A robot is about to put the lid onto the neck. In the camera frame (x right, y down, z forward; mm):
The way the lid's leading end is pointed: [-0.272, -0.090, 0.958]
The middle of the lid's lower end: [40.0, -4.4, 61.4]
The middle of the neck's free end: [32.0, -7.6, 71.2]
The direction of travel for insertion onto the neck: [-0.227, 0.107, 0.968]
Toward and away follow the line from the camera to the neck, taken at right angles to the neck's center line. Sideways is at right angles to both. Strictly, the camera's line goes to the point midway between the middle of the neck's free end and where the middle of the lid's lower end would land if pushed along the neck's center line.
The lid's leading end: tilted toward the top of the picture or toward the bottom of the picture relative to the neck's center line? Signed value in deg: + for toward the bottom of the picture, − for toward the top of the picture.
-12
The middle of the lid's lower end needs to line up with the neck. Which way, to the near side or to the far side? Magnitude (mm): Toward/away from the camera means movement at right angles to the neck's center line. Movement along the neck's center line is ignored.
Near side, 4.4 mm
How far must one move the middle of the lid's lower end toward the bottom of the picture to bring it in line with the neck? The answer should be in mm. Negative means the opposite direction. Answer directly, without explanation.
-5.6
